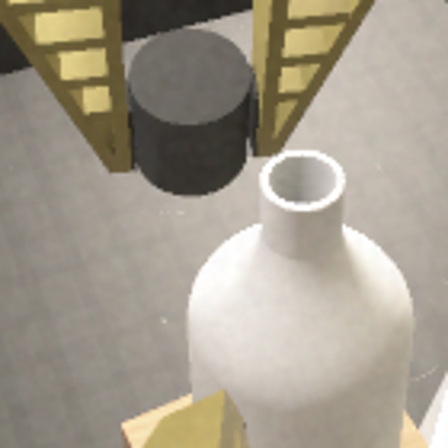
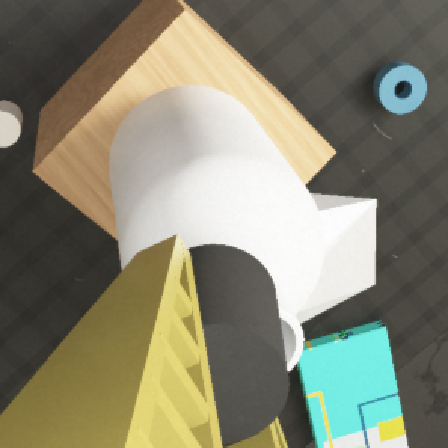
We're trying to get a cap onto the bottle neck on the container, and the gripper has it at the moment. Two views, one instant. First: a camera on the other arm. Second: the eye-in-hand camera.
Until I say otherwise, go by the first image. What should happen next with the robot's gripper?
Swing the cap's tail end 2 degrees left and 10 degrees away from the camera, pivoting on its leading end. Shift the cap 25 mm right and 5 mm away from the camera. Then slide it straight on.
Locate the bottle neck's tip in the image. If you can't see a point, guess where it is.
(302,179)
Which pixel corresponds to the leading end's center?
(191,149)
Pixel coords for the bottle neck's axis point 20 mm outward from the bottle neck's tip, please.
(303,115)
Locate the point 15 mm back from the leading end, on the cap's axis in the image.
(190,108)
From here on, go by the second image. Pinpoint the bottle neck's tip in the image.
(262,346)
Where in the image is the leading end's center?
(213,298)
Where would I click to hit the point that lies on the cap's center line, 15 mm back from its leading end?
(214,345)
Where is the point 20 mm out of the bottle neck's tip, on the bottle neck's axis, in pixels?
(283,399)
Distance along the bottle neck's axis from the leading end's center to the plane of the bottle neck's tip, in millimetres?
16 mm
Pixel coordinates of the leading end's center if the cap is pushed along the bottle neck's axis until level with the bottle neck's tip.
(202,262)
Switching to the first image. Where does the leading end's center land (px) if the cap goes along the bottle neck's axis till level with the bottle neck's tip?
(194,198)
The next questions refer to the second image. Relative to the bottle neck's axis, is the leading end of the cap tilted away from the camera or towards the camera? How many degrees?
2 degrees towards
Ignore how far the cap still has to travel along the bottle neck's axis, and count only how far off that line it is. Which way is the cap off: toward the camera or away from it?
Toward the camera, 24 mm.
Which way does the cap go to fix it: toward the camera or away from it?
Away from the camera, 24 mm.
